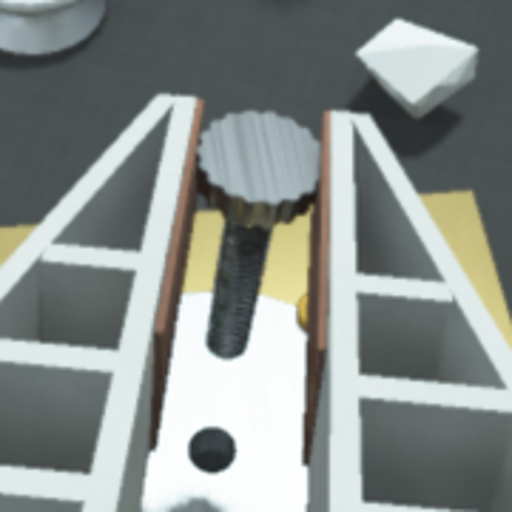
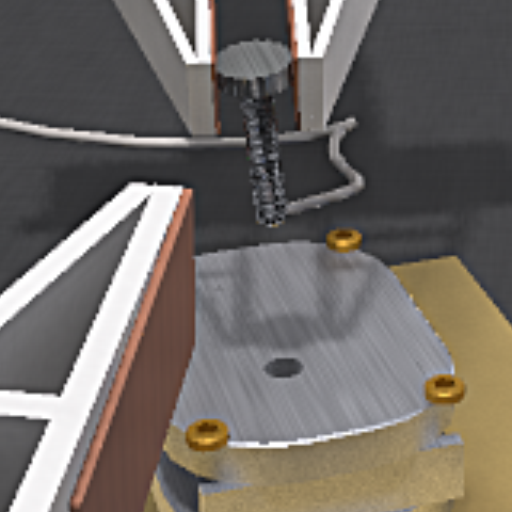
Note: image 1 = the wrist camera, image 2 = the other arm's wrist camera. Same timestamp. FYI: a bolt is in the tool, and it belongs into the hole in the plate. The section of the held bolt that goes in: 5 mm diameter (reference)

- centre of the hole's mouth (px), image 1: [212, 449]
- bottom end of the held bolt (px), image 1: [226, 343]
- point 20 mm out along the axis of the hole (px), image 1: [217, 375]
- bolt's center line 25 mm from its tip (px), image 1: [256, 182]
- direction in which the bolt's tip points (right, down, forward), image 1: [-0.13, 0.75, 0.65]
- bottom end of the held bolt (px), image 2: [272, 217]
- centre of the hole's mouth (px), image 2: [283, 367]
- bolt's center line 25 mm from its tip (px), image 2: [255, 80]
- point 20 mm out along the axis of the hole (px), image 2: [278, 259]
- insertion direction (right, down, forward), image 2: [0.00, 0.92, 0.40]
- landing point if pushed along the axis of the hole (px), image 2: [279, 368]
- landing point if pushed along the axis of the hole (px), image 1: [217, 450]

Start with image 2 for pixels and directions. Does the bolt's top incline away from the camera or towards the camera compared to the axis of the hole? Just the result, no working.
towards

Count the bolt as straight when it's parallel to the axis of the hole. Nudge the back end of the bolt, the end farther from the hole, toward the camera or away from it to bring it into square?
Away from it

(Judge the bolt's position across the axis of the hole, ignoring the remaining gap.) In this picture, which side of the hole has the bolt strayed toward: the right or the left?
It has strayed toward the left.

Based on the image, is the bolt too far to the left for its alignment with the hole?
Yes

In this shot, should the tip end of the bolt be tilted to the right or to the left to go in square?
It should be tilted to the left.

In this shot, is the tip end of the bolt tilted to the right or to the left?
It's tilted to the right.
